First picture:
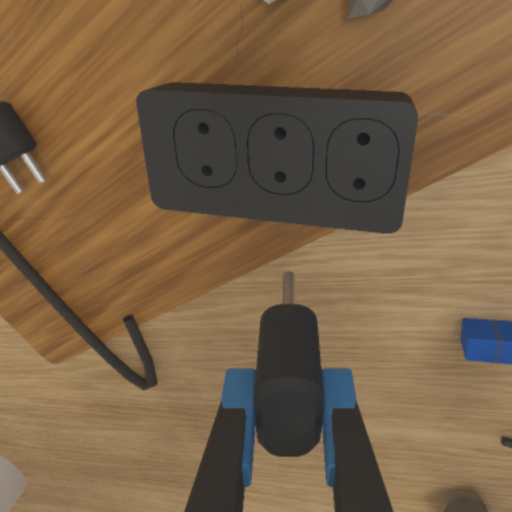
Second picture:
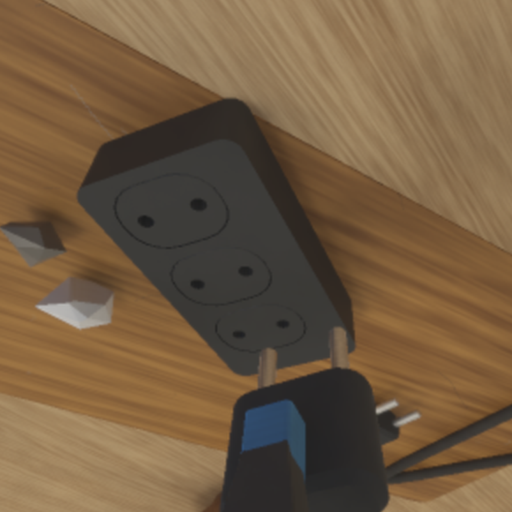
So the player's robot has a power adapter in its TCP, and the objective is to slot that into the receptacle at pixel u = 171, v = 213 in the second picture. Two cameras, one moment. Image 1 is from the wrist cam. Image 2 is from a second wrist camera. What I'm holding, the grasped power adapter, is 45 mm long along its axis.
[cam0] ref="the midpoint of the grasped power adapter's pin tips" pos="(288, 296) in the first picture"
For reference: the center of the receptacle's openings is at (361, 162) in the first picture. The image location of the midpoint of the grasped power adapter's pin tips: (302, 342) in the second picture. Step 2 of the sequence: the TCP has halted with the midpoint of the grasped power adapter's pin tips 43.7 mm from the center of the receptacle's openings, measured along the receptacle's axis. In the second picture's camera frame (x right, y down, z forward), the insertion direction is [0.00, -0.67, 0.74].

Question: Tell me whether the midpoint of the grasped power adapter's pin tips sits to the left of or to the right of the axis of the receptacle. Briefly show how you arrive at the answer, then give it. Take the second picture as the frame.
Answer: Tip at (302, 342), receptacle at (171, 213)
Gap along the axis ≈ 43.7 mm
Pushed straight in, it lands at (301, 225)
Its miss has a component of 130.4 px to the right
Scale that way ≈ 3.18 px/mm
Offset = 130.4 / 3.18 = 41.0 mm
Answer: right
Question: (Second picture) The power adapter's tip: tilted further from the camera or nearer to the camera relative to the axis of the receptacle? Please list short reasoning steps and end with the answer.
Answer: Tip at (302, 342)
20 mm back along its center line: (302, 406)
If it were straight, that would be at (303, 417)
The difference has a component of 9.7 px nearer to the camera
At about 2.23 px/mm, that's 9.7 / 2.23 = 4.3 mm
Its back end leans asin(4.3 / 20) = 12° that way, so its tip points further from the camera
Answer: further
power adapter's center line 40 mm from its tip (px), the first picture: (288, 407)
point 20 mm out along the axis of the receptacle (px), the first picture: (359, 180)
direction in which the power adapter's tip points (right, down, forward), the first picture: [0.00, -0.49, 0.87]
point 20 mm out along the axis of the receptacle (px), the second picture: (159, 260)
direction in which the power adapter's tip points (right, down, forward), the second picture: [0.00, -0.49, 0.87]
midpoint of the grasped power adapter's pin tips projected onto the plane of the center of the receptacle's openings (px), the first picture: (308, 234)
